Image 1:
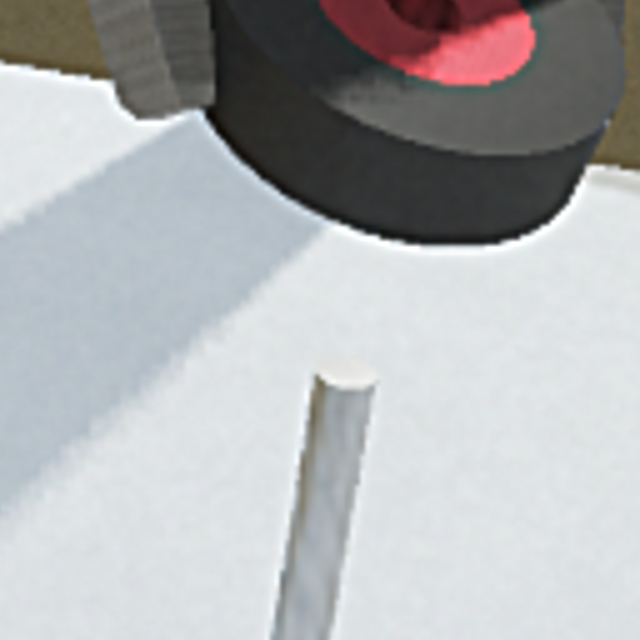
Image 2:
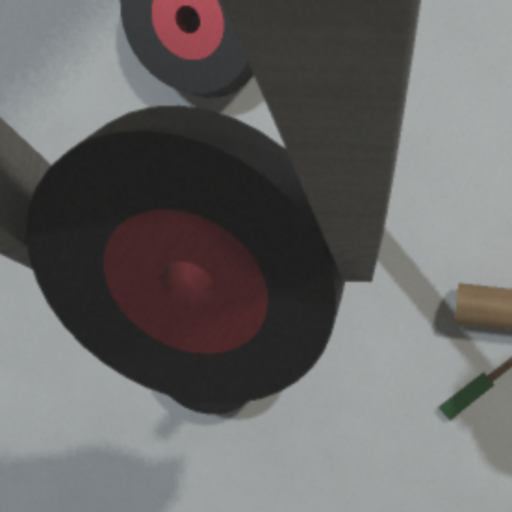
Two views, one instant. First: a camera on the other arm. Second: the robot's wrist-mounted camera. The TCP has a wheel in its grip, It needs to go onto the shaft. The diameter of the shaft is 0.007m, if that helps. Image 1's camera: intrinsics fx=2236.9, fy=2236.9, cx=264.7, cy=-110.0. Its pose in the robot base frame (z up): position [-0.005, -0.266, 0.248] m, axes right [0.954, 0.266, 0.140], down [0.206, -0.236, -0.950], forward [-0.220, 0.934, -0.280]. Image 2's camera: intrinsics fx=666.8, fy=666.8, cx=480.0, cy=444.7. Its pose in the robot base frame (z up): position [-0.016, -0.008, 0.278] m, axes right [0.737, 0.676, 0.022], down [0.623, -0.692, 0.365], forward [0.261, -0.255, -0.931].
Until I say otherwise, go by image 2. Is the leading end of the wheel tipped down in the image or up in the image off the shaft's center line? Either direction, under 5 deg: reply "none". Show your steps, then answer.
Leading end at (212, 249)
10 mm back along its center line: (194, 276)
If it were straight, that would be at (189, 255)
The difference has a component of 22.1 px down in the image
At about 6.95 px/mm, that's 22.1 / 6.95 = 3.2 mm
Its back end leans asin(3.2 / 10) = 19° that way, so its leading end points up in the image
=> Up
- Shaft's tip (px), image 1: (345, 372)
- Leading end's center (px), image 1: (383, 103)
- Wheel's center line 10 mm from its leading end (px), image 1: (413, 32)
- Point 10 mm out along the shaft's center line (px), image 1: (359, 290)
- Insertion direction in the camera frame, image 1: [-0.14, 0.95, 0.28]
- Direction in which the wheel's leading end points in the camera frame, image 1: [-0.28, 0.79, 0.54]
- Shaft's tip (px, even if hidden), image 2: (266, 242)
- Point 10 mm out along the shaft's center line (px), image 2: (252, 246)
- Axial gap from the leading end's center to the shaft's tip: 31.6 mm
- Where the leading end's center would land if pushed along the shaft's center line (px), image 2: (265, 235)
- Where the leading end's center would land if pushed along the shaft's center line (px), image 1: (339, 366)
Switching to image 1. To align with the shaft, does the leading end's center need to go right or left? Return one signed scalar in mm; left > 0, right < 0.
-0.8
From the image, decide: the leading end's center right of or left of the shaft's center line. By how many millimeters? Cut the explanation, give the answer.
Left, 0.8 mm
